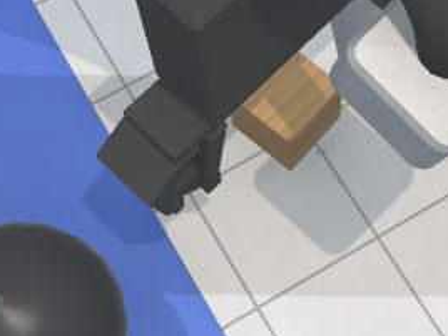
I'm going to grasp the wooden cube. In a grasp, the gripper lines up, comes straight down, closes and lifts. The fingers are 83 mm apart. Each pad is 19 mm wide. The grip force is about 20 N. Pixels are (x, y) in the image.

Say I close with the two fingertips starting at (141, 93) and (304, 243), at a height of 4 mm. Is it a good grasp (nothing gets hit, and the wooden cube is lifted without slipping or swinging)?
No.
